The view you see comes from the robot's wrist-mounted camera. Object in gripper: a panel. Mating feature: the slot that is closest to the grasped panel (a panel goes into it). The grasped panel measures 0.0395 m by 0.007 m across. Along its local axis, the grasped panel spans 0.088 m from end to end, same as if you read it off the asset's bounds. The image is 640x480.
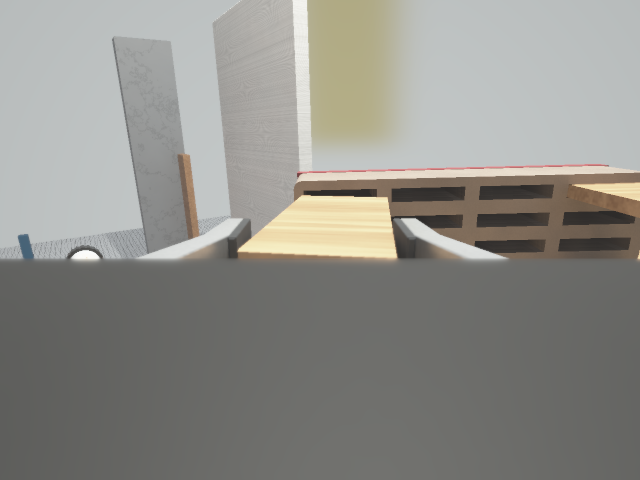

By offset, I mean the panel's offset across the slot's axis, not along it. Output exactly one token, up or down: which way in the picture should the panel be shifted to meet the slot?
down
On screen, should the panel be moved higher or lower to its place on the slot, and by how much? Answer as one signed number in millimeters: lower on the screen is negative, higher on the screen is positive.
-2 mm
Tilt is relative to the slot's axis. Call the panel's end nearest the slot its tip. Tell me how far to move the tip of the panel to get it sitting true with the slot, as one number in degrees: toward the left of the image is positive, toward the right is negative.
8°
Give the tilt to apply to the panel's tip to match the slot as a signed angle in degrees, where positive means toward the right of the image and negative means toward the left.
-8°
